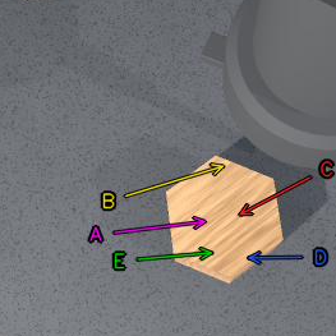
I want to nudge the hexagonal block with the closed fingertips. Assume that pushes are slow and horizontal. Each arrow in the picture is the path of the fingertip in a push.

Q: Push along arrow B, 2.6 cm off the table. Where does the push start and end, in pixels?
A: From [125, 196] to [222, 166]

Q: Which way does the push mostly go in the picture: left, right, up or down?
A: right

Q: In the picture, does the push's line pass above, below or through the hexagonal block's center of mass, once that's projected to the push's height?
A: Above it

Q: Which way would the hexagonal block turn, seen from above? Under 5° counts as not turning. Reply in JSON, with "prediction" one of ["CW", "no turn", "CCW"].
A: {"prediction": "CW"}
